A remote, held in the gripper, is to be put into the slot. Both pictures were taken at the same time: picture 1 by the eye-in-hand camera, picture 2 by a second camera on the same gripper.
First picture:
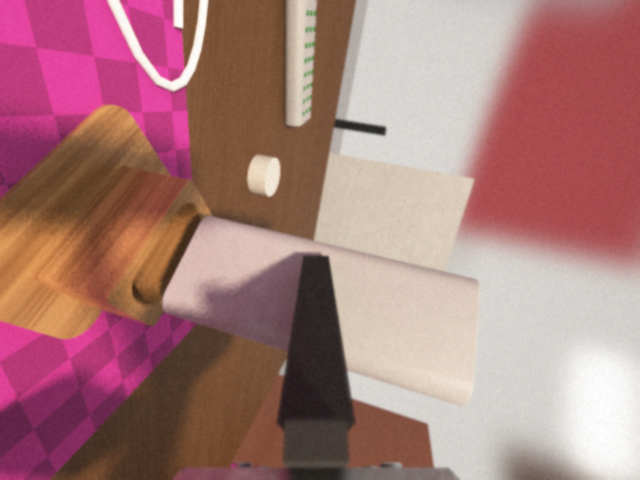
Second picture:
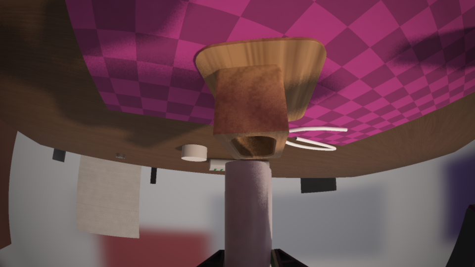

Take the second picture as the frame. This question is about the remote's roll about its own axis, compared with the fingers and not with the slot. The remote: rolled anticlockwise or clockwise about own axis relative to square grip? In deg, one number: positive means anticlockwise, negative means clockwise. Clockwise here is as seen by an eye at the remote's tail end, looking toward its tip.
14
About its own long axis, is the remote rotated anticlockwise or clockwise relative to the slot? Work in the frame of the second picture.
Anticlockwise
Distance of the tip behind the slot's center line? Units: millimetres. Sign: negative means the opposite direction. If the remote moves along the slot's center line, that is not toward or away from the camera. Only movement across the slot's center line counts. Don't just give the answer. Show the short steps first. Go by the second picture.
The second picture: tip at (251, 167), slot at (254, 149)
The first picture: tip at (193, 263), slot at (172, 252)
Let g be the gap along the axis, d the offset away from the second picture's camera, and s the offset to the right in the second picture
s ≈ -2.0 mm
In the second picture it looks 9.8 mm out along the axis: 0.97 g + 0.24 d = 9.8
In the first picture it looks 2.4 mm across the axis (down is positive): -0.91 d - 0.41 s = 2.4
Solving: g = 10.5 mm, d = -1.7 mm
So: -1.7
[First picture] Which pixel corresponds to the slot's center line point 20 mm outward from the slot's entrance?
(213, 263)
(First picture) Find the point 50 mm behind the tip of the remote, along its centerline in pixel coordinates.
(303, 294)
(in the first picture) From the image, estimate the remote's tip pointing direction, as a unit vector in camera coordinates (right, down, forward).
[-0.96, -0.23, 0.18]
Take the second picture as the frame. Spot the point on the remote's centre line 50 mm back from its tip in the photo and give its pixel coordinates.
(251, 257)
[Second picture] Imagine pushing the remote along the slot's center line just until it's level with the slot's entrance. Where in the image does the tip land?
(251, 148)
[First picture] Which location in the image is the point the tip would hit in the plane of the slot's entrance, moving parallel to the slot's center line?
(172, 258)
